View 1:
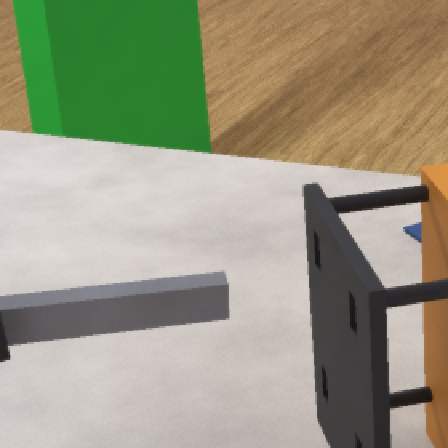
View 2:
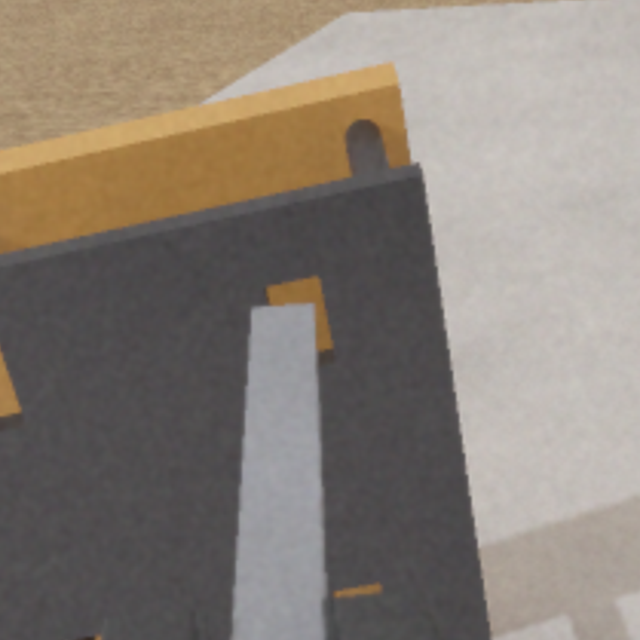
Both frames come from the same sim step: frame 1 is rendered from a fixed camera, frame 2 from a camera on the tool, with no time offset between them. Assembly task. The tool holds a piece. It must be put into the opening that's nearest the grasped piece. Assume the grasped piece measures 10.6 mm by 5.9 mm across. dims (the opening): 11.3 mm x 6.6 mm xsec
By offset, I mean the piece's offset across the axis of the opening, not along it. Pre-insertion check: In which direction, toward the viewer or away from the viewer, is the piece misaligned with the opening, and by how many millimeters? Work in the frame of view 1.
Toward the viewer, 4.9 mm

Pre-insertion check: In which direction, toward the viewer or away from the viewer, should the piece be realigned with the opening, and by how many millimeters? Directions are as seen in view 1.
Away from the viewer, 4.9 mm

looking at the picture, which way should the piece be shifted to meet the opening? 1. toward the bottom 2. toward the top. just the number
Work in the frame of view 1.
1

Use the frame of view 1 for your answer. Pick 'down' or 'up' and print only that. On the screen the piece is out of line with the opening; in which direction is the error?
up

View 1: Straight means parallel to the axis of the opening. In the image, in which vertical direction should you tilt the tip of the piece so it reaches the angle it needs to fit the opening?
Up

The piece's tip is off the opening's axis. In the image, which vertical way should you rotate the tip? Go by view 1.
Up
